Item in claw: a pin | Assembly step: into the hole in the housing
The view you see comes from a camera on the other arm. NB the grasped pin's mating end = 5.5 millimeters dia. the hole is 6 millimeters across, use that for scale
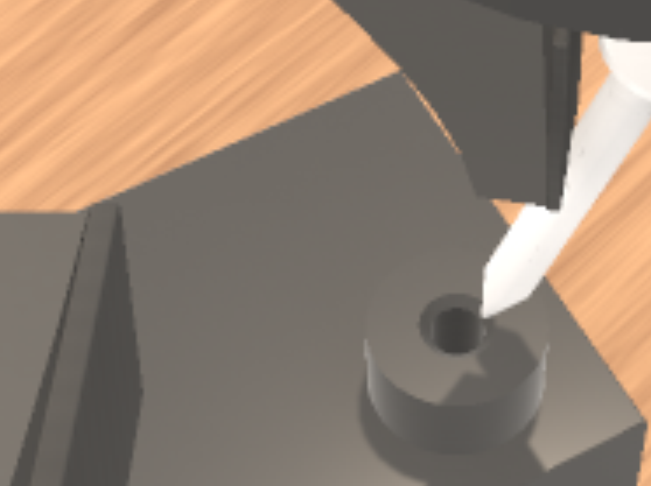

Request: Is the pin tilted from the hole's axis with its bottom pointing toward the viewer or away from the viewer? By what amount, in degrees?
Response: Away, 2 deg
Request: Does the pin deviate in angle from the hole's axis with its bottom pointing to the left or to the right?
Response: Left
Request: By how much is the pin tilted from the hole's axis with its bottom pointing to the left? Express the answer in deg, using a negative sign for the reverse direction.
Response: 17
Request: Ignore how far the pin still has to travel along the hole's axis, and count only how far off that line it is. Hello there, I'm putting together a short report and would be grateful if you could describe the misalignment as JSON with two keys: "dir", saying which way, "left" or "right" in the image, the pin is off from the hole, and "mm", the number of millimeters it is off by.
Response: {"dir": "right", "mm": 3}
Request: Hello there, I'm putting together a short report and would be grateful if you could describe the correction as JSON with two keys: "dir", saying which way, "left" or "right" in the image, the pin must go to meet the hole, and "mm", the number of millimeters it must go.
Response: {"dir": "left", "mm": 3}
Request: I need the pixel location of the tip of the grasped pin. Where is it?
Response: (485, 315)
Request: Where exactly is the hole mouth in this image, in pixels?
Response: (457, 325)
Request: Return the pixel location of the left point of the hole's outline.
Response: (429, 324)
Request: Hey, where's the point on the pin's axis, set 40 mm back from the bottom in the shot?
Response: (617, 116)
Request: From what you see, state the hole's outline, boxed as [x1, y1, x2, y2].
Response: [430, 302, 484, 348]
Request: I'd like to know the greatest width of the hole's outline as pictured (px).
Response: 54 px
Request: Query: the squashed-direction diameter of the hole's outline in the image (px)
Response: 46 px
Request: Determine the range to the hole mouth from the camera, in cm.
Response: 23.4 cm
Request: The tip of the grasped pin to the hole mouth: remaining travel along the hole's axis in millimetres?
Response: 1 mm
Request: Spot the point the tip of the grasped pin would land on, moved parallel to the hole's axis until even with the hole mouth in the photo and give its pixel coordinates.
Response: (484, 321)
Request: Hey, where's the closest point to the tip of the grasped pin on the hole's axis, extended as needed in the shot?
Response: (457, 318)
